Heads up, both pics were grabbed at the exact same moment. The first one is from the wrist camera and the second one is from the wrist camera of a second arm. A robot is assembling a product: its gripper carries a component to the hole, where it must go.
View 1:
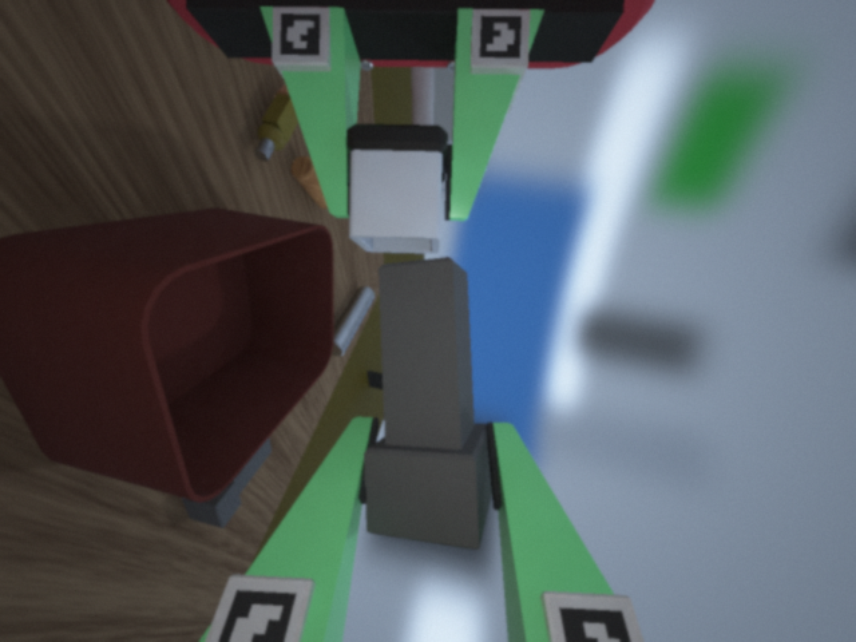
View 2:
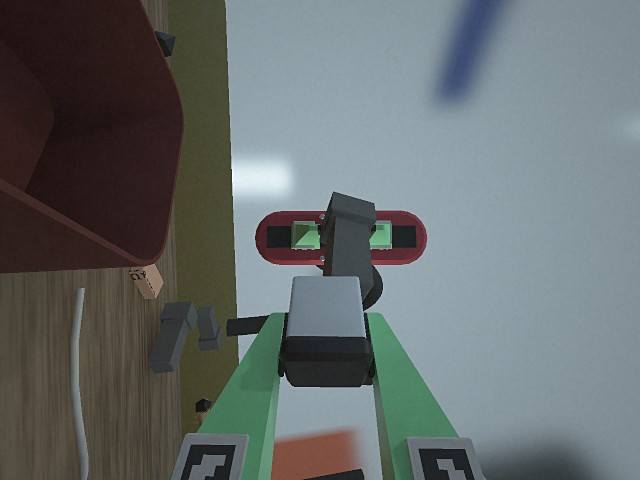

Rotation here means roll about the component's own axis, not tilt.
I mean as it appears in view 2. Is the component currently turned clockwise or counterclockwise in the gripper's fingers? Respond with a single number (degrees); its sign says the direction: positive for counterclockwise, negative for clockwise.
-16
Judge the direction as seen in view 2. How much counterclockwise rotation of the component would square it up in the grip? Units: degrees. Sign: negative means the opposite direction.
16
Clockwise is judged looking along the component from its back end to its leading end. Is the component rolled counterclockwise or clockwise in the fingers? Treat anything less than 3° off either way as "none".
Counterclockwise
